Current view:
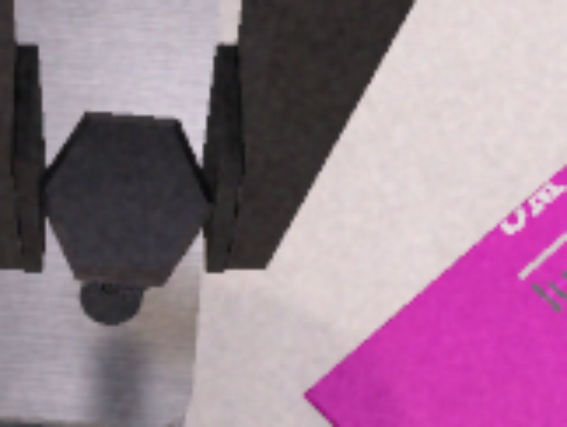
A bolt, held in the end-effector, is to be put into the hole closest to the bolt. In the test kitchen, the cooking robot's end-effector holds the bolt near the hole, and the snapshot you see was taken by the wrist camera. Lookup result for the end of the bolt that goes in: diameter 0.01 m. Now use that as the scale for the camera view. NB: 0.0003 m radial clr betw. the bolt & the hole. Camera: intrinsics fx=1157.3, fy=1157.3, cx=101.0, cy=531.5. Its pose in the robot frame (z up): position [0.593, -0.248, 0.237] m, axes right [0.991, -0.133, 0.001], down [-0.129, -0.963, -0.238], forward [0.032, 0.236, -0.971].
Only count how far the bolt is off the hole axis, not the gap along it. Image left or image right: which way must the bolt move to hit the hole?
Image left
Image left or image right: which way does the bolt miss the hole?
Image right
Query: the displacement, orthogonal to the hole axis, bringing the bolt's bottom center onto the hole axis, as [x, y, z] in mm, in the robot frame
[-1.5, 3.2, 0.0]
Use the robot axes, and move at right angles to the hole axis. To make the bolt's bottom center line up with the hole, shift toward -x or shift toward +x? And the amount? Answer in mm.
-x, 1.5 mm
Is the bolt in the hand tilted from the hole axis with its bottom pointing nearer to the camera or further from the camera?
Further
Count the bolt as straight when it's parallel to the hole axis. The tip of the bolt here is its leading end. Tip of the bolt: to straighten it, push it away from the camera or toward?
Toward
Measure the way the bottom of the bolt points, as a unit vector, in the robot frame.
[0.07, 0.35, -0.94]
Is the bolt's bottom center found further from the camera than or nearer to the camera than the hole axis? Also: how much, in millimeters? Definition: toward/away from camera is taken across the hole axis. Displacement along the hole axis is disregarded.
Nearer, 2.9 mm
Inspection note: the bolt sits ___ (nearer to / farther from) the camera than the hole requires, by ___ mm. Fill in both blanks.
Nearer to, 2.9 mm
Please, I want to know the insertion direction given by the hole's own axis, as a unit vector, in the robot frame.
[0.00, 0.00, -1.00]
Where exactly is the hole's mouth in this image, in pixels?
(111, 296)
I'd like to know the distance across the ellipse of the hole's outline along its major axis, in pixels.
64 px
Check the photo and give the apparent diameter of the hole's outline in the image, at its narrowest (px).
58 px
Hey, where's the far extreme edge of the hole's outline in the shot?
(112, 266)
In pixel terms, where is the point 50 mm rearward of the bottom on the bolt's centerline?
(125, 216)
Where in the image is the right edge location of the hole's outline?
(142, 297)
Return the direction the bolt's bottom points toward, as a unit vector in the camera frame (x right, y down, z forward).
[0.02, -0.12, 0.99]
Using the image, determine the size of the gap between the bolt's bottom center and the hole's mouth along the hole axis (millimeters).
16.4 mm
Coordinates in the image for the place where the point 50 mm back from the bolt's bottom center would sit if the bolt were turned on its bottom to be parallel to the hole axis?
(133, 54)
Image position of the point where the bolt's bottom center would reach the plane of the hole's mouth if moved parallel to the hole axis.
(122, 312)
